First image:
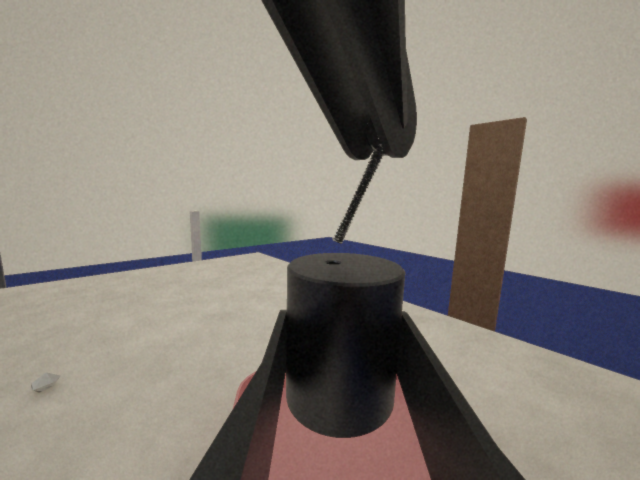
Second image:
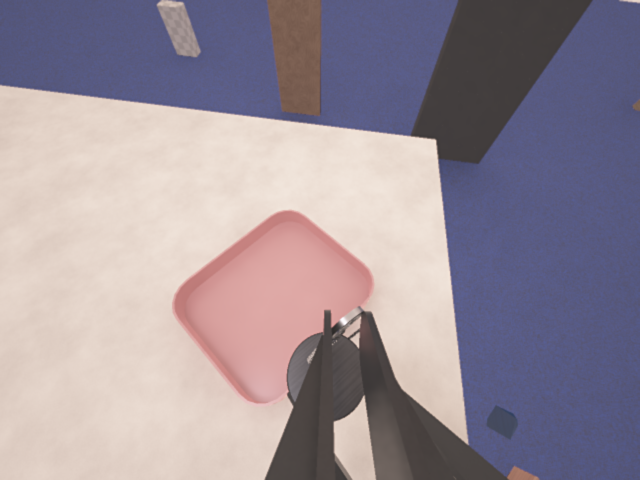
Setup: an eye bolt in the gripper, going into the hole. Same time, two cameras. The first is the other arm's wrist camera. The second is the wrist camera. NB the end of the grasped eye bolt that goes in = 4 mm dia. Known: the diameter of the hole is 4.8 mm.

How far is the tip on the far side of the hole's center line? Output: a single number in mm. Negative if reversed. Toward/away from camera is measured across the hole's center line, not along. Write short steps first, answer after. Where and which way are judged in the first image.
Tip at (337, 241), hole at (333, 262)
Gap along the axis ≈ 6.0 mm
Pushed straight in, it lands at (336, 258)
Its miss has a component of 4.1 px to the far side
Scale that way ≈ 0.71 px/mm
Offset = 4.1 / 0.71 = 5.8 mm
Final answer: 5.8
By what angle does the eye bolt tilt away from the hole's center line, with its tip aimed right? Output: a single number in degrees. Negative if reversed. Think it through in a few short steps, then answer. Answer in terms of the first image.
Tip at (337, 241)
30 mm back along its center line: (375, 159)
If it were straight, that would be at (340, 151)
The difference has a component of 35.1 px right
At about 3.06 px/mm, that's 35.1 / 3.06 = 11.5 mm
Its back end leans asin(11.5 / 30) = 23° that way, so its tip points left
Final answer: -23
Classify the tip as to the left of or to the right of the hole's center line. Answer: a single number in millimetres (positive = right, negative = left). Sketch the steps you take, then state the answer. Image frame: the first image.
Tip at (337, 241), hole at (333, 262)
Gap along the axis ≈ 6.0 mm
Pushed straight in, it lands at (336, 258)
Its miss has a component of 3.2 px right
Scale that way ≈ 2.95 px/mm
Offset = 3.2 / 2.95 = 1.1 mm
Final answer: 1.1
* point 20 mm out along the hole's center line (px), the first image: (335, 200)
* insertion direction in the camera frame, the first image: [-0.04, 0.99, 0.17]
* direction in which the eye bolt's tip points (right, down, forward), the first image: [-0.42, 0.89, 0.17]
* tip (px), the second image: (311, 360)
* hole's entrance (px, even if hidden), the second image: (316, 374)
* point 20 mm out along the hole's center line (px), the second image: (316, 371)
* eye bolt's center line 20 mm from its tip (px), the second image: (326, 343)
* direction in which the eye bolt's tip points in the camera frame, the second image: [-0.36, 0.64, 0.68]
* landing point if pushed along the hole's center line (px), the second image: (311, 361)
